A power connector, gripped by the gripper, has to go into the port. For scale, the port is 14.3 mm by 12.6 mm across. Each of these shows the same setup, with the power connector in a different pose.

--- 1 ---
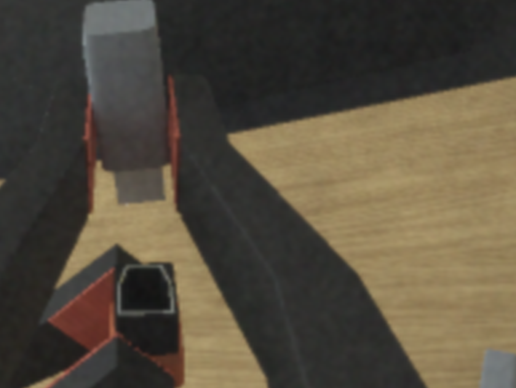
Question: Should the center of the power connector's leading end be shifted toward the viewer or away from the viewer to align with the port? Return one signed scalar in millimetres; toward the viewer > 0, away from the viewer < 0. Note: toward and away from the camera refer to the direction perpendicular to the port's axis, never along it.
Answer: 12
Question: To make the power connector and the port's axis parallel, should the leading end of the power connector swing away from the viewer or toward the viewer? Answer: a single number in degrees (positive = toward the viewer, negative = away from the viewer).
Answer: 1
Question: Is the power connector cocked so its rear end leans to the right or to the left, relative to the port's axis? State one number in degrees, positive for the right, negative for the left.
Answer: -5
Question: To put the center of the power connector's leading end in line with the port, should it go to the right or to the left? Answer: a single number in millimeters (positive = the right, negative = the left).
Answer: 1
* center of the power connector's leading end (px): (141, 185)
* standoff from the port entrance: 22 mm

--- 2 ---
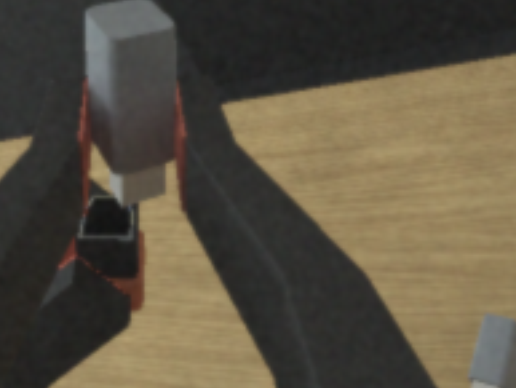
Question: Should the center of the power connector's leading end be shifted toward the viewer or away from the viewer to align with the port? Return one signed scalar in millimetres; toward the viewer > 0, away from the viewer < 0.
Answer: 0
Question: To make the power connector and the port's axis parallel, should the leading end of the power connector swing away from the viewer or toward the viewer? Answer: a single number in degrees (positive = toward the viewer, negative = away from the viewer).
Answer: 0
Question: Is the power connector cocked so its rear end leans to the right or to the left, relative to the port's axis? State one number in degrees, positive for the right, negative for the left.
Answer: 0
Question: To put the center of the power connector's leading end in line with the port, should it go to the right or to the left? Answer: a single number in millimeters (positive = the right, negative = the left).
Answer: -7
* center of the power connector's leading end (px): (133, 184)
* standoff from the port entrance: 10 mm

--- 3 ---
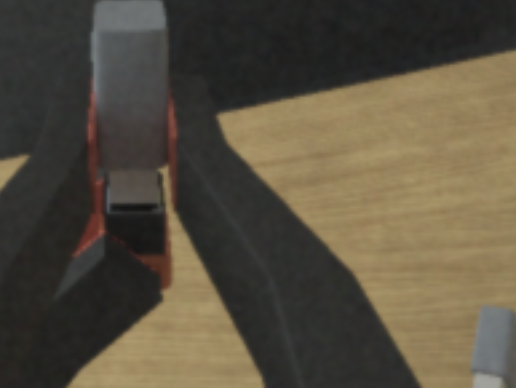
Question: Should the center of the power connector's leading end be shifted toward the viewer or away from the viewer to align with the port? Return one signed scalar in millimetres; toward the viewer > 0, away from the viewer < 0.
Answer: 0
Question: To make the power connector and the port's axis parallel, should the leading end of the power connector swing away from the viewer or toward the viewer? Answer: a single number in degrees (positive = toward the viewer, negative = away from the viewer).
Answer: 0
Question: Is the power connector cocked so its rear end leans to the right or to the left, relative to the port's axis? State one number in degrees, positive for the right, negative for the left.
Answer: 0
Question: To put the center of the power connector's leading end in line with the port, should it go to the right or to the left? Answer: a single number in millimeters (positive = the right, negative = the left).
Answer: 0
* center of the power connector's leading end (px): (133, 186)
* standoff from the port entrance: 2 mm

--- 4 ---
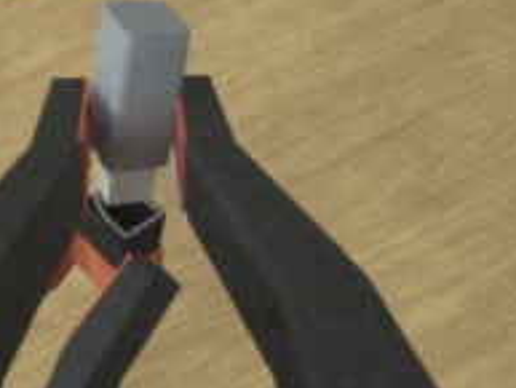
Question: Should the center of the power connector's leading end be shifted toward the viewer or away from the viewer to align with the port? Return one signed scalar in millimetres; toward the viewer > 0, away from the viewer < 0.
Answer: -5
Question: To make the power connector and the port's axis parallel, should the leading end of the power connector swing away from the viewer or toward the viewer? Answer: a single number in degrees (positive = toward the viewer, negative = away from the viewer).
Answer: -7
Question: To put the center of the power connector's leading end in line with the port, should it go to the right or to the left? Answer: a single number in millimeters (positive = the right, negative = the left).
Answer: 2
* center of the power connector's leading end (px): (120, 185)
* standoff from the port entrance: 12 mm

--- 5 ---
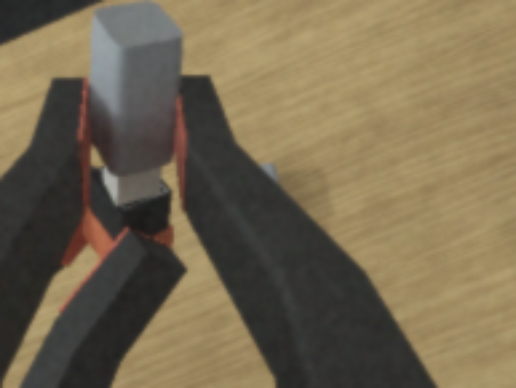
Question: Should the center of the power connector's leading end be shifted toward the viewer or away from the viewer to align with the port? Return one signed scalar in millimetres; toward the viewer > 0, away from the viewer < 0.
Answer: -2
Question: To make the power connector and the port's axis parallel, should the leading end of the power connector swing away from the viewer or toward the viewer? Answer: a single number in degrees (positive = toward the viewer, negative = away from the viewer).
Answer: 0
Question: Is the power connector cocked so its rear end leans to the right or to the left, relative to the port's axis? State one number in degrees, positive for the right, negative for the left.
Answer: 0
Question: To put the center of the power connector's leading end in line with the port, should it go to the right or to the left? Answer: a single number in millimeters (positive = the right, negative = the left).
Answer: 1
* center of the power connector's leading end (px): (127, 182)
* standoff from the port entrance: 1 mm

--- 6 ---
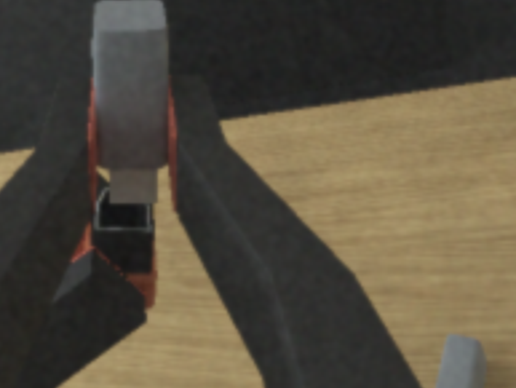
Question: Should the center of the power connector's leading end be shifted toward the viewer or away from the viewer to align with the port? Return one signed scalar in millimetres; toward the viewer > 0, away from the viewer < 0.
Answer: 4
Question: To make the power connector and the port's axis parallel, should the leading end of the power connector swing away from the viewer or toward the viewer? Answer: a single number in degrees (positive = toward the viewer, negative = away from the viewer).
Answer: 0
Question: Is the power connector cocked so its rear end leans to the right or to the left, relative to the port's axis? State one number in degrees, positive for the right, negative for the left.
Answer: -4
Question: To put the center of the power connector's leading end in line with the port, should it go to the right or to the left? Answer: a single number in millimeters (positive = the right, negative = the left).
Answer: -2
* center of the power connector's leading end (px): (133, 186)
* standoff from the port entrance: 4 mm

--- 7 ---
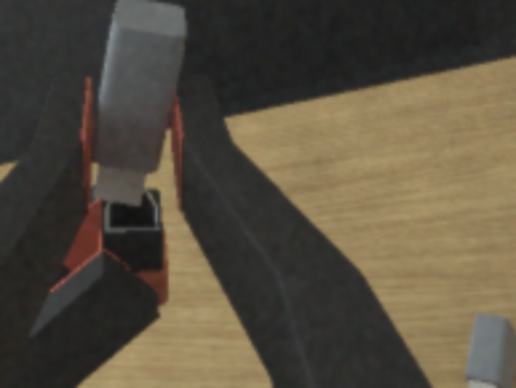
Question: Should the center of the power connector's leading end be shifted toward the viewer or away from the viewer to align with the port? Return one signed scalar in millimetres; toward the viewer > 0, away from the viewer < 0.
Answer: -2
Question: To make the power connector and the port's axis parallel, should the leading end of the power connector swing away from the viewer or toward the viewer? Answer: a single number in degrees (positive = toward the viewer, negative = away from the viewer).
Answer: 0
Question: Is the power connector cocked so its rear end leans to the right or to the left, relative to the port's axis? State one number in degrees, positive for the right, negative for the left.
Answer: 10
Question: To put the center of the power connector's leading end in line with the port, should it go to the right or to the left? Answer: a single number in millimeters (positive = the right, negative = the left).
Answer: 3
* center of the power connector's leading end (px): (118, 185)
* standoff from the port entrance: 10 mm

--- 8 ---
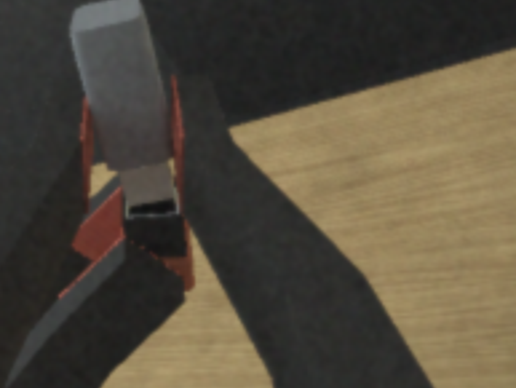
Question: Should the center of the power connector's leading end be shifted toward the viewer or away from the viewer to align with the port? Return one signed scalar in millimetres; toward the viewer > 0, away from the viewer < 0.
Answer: -4
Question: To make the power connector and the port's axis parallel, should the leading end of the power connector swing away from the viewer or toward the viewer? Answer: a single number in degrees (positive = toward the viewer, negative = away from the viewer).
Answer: -3
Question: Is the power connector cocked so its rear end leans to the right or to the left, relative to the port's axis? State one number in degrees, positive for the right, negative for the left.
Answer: -8
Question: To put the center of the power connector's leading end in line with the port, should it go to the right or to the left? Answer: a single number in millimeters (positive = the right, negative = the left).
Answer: 0
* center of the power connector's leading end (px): (150, 186)
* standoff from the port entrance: 6 mm
